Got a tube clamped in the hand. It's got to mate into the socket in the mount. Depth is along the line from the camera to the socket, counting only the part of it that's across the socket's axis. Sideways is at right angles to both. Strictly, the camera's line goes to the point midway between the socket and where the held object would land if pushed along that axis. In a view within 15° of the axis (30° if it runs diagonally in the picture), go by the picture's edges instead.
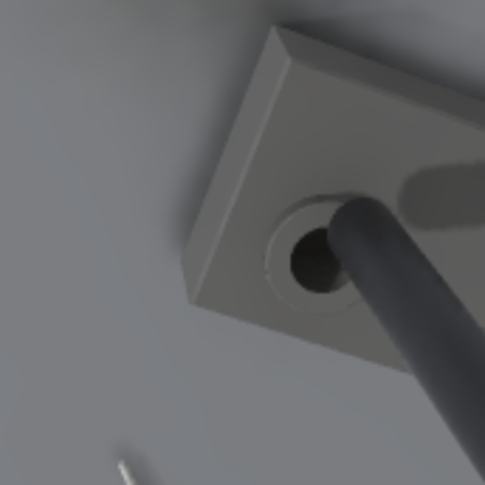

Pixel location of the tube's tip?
[360, 230]
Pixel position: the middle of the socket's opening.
[324, 260]
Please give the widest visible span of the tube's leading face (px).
71
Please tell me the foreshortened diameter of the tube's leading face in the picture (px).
62
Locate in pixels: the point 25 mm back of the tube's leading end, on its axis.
[403, 291]
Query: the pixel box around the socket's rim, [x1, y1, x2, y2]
[289, 226, 359, 293]
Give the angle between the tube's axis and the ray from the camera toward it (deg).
26
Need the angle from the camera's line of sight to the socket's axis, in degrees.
24
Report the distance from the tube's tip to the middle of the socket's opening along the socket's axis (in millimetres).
6.9
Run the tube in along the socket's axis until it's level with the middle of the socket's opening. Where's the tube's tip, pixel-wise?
[353, 215]
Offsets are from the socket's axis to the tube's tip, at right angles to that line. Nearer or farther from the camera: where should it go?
farther
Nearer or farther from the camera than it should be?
nearer
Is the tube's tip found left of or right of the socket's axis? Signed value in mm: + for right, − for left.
+7.1
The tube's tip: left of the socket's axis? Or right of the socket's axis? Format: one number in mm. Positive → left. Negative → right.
-7.1
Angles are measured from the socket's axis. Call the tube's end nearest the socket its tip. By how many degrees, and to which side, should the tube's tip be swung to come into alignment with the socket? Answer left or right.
4 degrees, right
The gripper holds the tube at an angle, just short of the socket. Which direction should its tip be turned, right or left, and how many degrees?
Right, 4 degrees
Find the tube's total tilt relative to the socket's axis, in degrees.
5
